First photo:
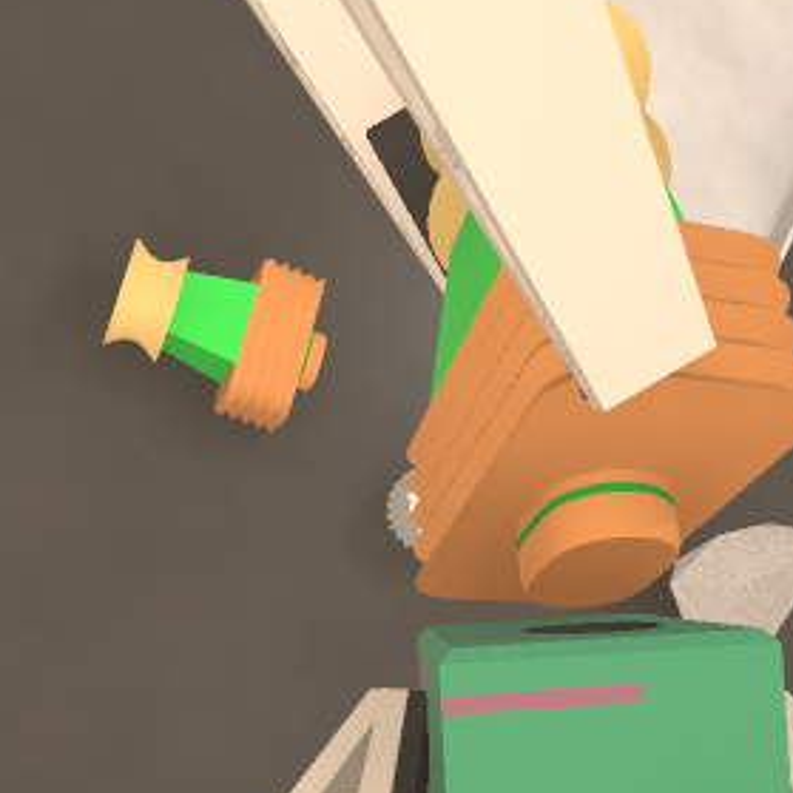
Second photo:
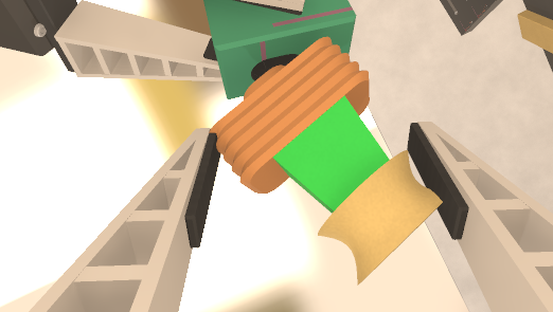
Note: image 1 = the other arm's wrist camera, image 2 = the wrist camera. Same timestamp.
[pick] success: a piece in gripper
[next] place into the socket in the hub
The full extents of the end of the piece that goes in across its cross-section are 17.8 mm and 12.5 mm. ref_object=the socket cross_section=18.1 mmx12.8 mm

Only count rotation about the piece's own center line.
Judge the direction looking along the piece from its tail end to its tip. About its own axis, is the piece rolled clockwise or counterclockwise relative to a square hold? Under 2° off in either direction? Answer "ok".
counterclockwise

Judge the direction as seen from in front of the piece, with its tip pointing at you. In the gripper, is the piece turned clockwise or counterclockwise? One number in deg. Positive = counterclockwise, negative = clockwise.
-14

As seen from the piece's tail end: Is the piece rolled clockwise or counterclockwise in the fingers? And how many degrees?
counterclockwise, 14°
